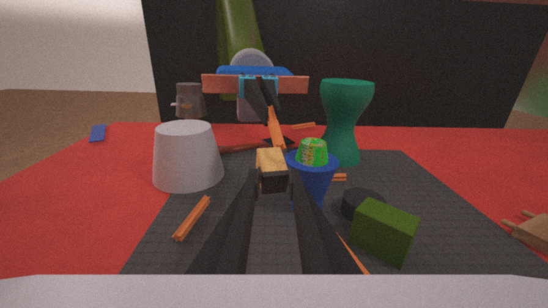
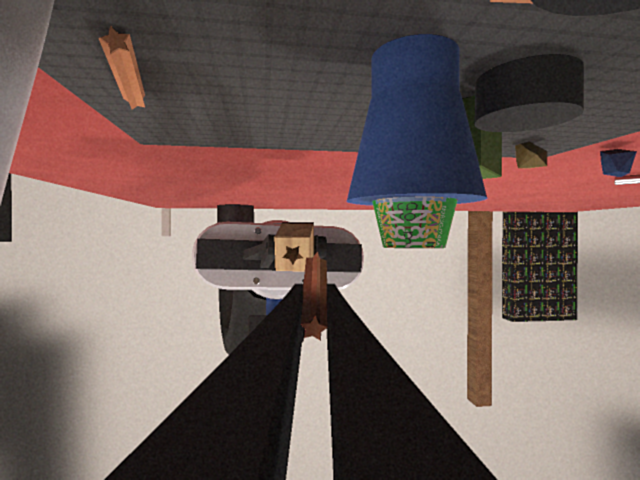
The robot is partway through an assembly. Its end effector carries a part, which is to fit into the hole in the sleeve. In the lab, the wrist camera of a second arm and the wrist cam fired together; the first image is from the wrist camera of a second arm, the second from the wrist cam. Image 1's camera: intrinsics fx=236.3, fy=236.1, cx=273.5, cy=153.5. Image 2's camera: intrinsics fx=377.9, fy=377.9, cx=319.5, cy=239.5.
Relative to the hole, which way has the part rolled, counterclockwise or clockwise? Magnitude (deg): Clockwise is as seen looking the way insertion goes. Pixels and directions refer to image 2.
counterclockwise, 27°
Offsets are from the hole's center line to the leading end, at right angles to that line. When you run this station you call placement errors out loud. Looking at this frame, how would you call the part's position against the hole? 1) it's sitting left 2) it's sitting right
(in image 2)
2
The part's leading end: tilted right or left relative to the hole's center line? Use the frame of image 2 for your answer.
left
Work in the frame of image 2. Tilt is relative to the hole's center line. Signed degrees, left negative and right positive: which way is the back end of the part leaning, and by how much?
+2°
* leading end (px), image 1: [280, 147]
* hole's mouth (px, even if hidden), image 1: [267, 156]
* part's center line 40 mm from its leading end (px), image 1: [271, 115]
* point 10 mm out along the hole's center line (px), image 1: [264, 146]
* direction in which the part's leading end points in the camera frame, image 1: [0.16, 0.66, -0.73]
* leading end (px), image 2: [315, 261]
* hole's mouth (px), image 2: [292, 254]
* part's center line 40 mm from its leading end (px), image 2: [314, 311]
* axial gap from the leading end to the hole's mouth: 7.1 mm
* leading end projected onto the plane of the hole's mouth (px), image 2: [316, 255]
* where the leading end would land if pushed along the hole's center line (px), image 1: [282, 154]
